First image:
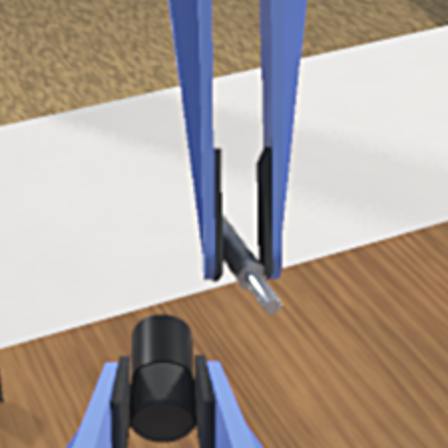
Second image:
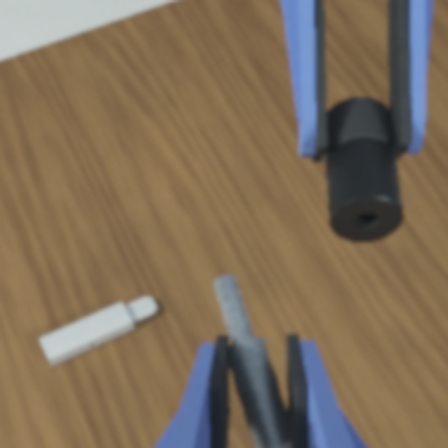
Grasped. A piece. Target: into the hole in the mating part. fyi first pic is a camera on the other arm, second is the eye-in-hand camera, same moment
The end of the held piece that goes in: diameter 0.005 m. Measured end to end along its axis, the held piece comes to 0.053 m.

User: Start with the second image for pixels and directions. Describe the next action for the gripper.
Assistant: Swing the piece's rear end 14.6 degrees left and 8.1 degrees towards the camera, pivoting on its leading end. Shift the piece 30.4 mm right and 0.6 mm towards the camera. Then push it straight in.
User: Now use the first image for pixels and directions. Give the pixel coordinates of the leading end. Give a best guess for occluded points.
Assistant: [273, 306]
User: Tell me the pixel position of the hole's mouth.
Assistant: [161, 335]
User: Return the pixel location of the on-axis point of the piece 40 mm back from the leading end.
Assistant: [224, 238]
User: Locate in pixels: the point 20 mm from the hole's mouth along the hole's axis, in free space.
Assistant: [161, 286]
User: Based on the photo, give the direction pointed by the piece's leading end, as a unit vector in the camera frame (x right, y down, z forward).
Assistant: [0.23, 0.59, -0.78]
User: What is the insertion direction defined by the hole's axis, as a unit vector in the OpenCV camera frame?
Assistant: [-0.02, 0.71, -0.71]
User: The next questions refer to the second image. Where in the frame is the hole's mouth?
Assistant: [366, 221]
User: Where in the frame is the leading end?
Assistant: [224, 281]
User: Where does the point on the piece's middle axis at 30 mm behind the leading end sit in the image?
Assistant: [264, 410]
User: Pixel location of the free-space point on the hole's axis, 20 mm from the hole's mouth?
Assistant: [374, 299]
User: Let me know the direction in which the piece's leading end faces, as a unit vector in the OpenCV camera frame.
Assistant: [-0.25, -0.88, 0.41]
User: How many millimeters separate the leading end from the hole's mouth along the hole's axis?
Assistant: 13.1 mm
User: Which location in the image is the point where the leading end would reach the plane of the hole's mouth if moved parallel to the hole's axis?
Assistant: [224, 231]
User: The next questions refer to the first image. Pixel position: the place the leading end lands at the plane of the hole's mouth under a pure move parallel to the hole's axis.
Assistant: [278, 340]
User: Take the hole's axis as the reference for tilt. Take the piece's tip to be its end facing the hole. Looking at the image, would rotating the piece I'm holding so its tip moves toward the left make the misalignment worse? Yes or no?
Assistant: No
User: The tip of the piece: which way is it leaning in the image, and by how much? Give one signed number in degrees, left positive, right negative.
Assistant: -15.7°
